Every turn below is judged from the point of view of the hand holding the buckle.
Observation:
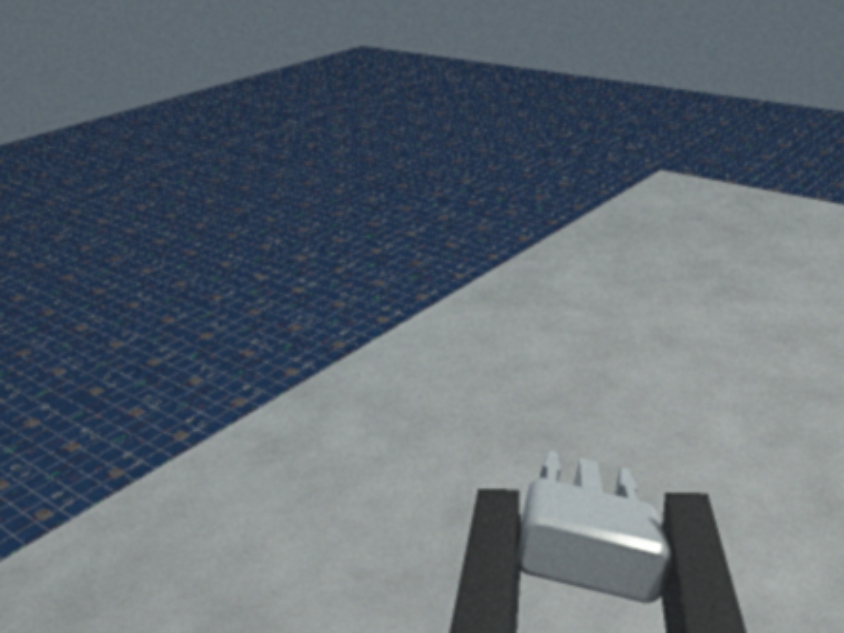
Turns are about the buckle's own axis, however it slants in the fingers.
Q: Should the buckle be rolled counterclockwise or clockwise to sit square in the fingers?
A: Counterclockwise
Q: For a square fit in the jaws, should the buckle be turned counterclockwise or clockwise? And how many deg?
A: Counterclockwise, 13°
